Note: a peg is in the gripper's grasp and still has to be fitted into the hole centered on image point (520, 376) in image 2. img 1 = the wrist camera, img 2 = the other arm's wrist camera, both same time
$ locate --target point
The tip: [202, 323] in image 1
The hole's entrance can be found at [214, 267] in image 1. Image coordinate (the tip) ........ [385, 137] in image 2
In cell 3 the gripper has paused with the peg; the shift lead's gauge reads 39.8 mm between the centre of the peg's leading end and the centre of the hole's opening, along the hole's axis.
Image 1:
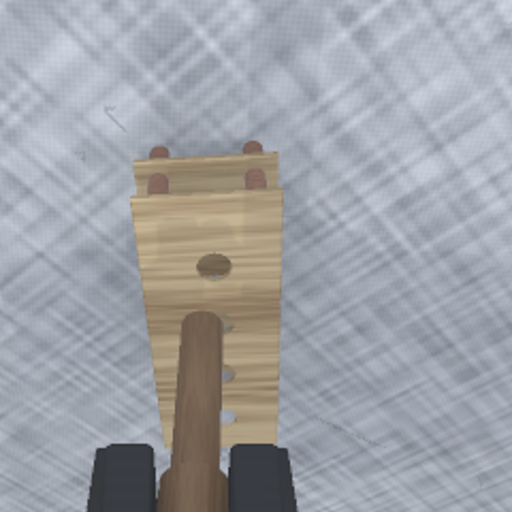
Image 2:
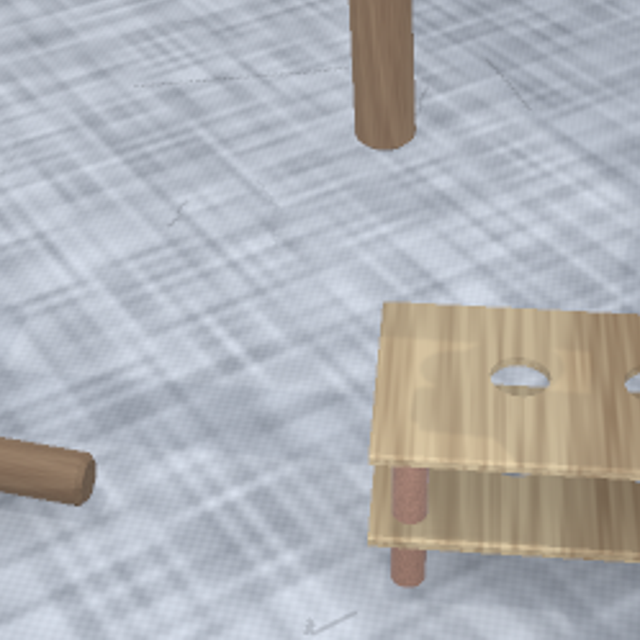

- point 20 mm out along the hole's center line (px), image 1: [215, 325]
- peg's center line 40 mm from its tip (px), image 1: [193, 494]
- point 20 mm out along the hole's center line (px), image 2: [527, 260]
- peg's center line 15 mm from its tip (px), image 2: [381, 37]
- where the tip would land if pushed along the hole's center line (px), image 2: [382, 378]
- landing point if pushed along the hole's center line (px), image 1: [200, 199]
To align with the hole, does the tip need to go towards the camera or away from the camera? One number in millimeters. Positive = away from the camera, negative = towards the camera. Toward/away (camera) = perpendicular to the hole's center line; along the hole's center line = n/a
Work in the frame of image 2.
2.2
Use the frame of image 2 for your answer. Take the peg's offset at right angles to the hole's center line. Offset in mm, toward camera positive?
2.2 mm
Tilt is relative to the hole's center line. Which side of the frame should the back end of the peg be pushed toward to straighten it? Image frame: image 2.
Right
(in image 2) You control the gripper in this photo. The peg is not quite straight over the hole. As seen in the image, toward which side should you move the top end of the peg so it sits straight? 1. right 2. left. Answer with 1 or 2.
1
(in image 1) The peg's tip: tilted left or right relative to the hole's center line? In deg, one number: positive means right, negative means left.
2
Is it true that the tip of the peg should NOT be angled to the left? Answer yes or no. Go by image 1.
no
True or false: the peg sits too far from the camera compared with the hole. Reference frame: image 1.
False
